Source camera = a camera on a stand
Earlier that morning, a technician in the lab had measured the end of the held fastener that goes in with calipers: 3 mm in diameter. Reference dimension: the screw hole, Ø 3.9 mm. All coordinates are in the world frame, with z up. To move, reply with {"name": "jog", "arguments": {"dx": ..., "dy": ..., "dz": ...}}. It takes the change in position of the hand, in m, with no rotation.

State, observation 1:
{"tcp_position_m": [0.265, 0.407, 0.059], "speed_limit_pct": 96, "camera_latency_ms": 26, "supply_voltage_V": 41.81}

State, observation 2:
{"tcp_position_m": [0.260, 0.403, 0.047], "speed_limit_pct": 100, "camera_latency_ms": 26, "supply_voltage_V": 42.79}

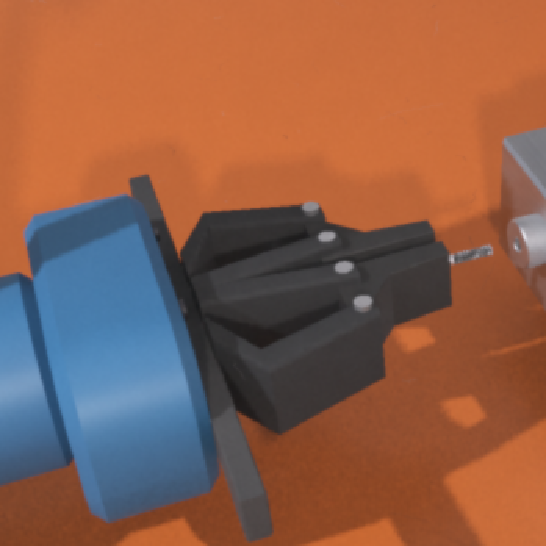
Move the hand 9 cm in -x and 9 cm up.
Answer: {"name": "jog", "arguments": {"dx": -0.090, "dy": 0.000, "dz": 0.090}}

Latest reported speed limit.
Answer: 100%
